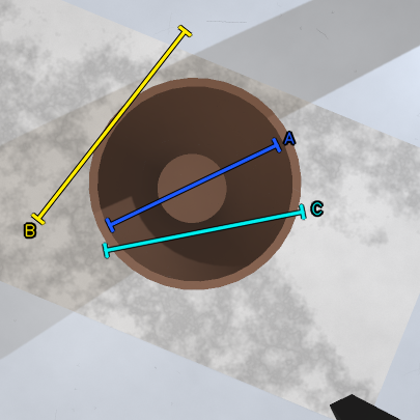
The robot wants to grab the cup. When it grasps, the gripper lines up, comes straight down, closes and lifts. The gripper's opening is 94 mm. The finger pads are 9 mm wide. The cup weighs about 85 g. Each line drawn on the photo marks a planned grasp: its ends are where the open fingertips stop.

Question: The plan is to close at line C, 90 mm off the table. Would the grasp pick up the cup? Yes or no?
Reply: Yes
